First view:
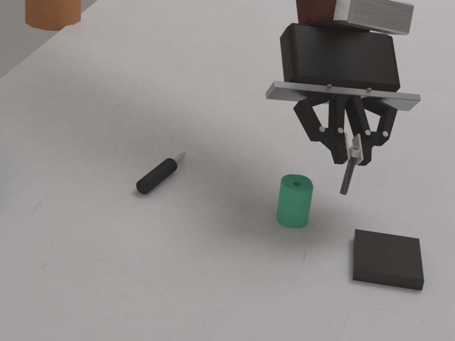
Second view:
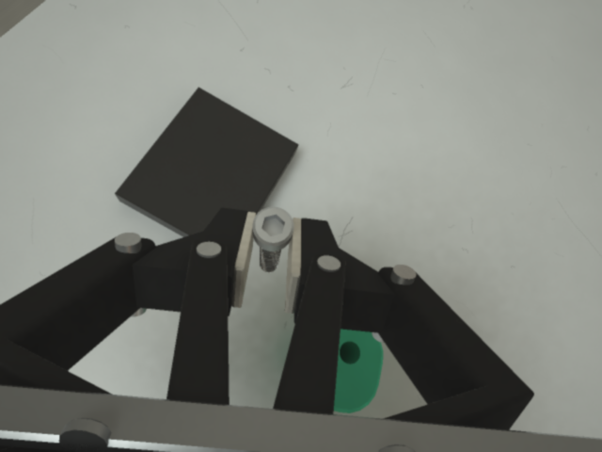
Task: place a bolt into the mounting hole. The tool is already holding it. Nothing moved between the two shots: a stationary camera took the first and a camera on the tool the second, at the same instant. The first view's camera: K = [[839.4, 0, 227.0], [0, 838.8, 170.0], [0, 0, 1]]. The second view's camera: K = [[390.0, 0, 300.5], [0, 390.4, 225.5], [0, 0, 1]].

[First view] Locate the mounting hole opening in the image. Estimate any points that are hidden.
(297, 184)
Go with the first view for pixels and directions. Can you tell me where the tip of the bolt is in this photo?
(343, 193)
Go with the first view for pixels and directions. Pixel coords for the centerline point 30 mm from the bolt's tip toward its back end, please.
(352, 159)
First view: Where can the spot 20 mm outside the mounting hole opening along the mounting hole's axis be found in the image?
(300, 161)
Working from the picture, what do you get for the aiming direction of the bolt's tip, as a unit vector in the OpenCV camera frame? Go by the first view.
[-0.18, 0.88, 0.43]
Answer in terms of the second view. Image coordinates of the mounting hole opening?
(349, 352)
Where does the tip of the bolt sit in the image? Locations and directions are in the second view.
(268, 263)
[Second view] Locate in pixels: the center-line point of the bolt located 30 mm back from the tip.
(272, 236)
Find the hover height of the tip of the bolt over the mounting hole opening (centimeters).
0.36 cm
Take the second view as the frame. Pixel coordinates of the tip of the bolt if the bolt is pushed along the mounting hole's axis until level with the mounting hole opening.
(267, 266)
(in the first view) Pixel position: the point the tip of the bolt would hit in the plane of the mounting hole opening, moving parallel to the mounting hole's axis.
(342, 197)
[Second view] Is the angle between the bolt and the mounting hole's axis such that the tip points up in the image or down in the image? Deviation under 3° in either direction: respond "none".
none
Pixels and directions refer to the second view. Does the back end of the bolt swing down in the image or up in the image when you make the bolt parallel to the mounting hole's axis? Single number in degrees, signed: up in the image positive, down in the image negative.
0
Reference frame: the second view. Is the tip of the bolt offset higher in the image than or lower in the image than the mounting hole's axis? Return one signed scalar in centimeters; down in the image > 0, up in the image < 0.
-2.68
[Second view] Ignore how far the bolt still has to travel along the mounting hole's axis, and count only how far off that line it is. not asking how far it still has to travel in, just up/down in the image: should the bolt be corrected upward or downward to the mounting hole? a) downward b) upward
a
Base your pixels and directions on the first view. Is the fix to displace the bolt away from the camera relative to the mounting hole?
Yes
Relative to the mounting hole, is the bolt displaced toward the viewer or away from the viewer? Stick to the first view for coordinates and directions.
Toward the viewer
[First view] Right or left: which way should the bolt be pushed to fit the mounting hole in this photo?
It should be pushed to the left.
